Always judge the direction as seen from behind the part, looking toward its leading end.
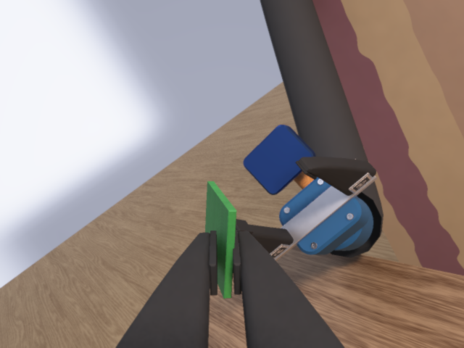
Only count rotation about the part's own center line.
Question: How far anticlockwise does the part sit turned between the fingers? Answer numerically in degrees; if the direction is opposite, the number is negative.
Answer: -5
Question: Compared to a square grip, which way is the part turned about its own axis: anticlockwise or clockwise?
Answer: clockwise
